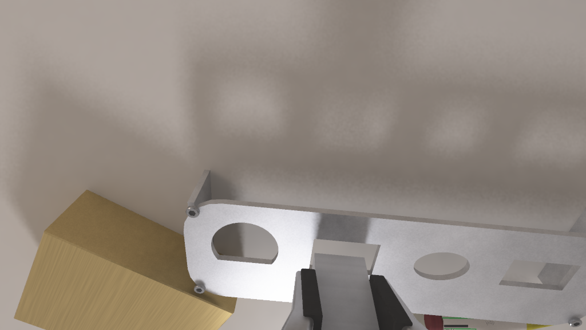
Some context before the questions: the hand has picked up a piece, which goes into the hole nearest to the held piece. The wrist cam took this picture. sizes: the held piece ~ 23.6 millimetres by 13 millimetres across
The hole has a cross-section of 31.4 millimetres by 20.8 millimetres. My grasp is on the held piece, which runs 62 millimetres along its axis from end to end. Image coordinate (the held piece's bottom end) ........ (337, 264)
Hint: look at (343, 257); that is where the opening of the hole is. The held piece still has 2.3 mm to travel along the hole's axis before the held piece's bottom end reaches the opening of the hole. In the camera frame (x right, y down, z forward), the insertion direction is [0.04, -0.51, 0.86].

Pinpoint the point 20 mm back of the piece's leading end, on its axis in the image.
(341, 300)
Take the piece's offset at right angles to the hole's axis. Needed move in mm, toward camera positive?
1.5 mm
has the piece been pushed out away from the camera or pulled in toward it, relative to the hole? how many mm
pushed out away from the camera, 1.5 mm
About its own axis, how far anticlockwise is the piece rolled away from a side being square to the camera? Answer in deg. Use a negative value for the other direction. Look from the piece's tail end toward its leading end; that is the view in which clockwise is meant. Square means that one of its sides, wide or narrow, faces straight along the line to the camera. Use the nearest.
-13
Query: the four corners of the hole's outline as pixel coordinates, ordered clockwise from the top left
(313, 238), (380, 244), (371, 275), (308, 269)
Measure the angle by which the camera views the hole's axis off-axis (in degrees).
47°
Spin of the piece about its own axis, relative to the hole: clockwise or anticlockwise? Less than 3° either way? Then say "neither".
neither
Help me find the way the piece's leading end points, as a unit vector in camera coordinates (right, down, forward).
[0.04, -0.50, 0.86]
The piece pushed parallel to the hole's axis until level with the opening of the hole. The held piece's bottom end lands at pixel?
(336, 260)
